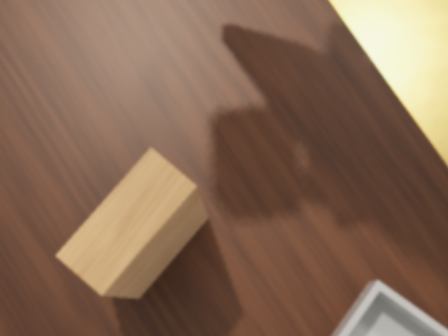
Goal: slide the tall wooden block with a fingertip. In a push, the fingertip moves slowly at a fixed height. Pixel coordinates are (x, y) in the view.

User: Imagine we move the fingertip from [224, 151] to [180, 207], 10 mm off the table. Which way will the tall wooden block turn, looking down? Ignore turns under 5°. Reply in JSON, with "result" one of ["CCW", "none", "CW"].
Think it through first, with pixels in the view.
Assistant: In the view, it goes mostly down.
The center of mass is at [144, 233]. Projected to the push's height, it's at [154, 241].
The push's line passes through the center of mass.
Pushing down, through the center of mass, slides it with almost no turn.
Answer: {"result": "none"}
